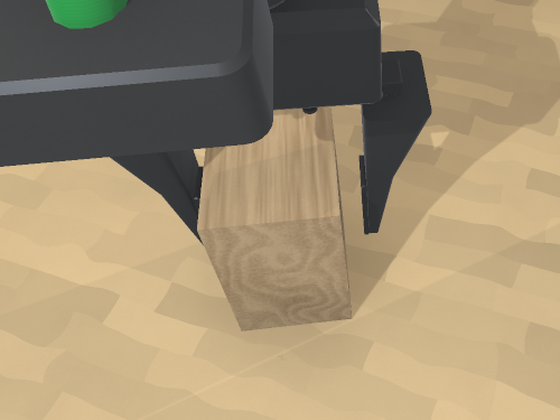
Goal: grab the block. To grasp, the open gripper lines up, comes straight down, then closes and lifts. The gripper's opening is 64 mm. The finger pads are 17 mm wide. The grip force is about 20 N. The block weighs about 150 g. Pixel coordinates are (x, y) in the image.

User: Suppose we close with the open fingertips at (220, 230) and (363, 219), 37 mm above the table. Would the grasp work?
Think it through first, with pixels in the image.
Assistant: Way in: clear.
The fingers overlap it by 44 mm from their tips.
Width at the pads: 50 mm
Once gripped, the pads press on it head-on.
Weight: about 150 g
Center of mass: (284, 221), 1 mm horizontally from the middle of where it's gripped
The pads can hold that.
Answer: Yes
